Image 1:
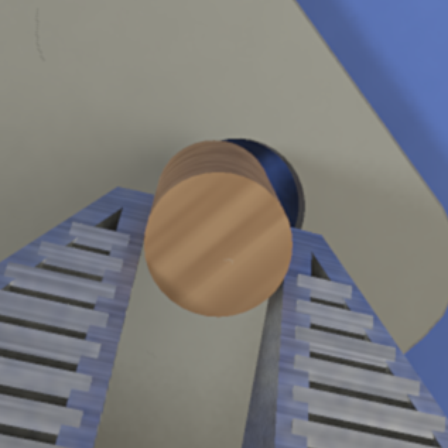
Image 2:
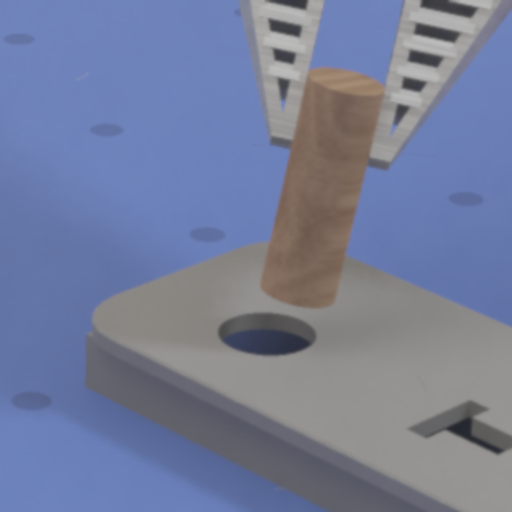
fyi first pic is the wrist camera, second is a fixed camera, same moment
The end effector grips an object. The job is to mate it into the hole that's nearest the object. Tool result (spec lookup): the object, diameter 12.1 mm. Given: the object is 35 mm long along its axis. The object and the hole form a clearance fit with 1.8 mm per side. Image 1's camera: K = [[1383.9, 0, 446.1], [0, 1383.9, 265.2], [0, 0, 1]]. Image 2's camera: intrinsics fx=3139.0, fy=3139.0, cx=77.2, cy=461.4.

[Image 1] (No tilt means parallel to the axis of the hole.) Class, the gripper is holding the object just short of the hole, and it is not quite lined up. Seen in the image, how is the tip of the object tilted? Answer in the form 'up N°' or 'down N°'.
up 2°
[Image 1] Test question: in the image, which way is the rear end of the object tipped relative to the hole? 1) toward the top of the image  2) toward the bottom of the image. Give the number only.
2
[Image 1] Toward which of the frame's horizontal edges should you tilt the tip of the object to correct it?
Toward the bottom edge
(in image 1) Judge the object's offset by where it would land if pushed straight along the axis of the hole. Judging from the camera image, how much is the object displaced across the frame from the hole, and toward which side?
4.2 mm toward the left
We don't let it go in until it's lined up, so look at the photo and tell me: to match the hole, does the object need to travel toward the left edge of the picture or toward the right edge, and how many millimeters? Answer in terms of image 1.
Toward the right edge, 4.2 mm
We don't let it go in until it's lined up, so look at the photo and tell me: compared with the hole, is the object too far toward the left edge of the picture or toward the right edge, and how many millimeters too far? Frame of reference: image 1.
Toward the left edge, 4.2 mm
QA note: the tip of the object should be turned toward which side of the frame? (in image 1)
Left
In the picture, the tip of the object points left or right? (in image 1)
right
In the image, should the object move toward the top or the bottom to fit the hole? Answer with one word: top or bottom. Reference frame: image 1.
bottom
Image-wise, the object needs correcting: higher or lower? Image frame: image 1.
Lower
